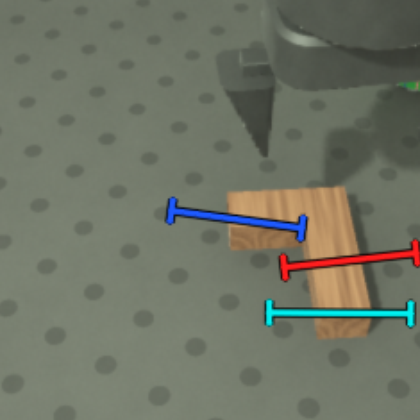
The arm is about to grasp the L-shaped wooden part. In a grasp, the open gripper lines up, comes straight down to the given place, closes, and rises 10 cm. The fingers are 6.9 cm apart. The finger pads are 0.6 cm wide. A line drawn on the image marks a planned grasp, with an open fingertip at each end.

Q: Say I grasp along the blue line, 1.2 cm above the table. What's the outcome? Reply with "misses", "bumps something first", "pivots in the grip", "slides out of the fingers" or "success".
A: bumps something first
